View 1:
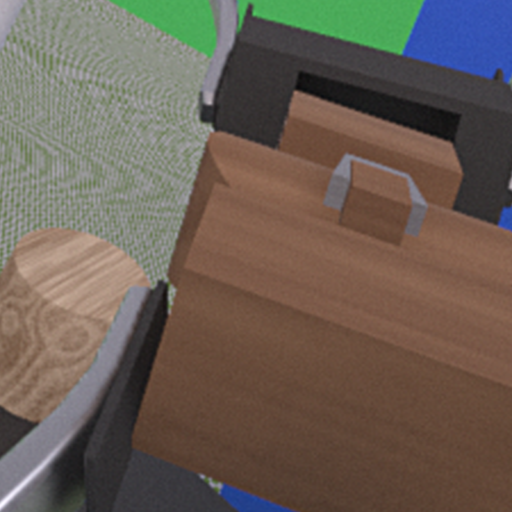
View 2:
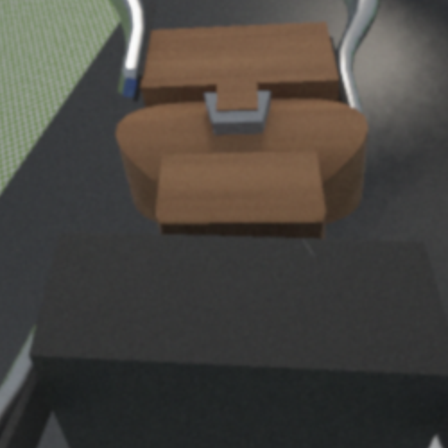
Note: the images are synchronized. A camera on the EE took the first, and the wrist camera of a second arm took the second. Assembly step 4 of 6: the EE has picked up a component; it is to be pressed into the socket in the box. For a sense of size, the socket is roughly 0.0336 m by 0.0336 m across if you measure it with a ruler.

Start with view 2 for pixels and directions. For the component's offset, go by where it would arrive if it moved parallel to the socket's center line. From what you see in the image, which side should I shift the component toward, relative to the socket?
The left
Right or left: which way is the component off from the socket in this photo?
It's off to the right.
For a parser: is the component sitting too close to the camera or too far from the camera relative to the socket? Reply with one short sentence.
It is too far from the camera.
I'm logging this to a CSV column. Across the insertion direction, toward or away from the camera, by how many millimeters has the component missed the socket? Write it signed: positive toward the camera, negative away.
-1.3
